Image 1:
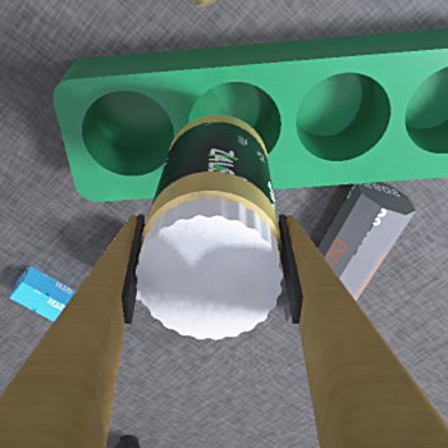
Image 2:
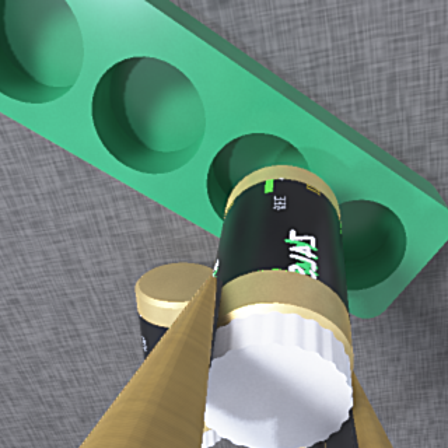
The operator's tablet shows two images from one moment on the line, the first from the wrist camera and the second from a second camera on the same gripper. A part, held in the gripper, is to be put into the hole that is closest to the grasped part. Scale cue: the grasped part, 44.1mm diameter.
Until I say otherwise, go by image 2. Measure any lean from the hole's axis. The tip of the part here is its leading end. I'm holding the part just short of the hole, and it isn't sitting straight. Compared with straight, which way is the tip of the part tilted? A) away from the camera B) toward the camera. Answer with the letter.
B
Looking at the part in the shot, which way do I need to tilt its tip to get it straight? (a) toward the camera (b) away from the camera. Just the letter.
b
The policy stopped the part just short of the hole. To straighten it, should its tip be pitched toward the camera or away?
Its tip should be pitched away from the camera.
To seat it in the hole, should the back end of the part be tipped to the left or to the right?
right
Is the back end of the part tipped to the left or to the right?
left
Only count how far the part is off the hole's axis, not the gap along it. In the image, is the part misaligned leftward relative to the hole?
No
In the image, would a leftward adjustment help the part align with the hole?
Yes
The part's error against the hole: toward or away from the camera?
Away
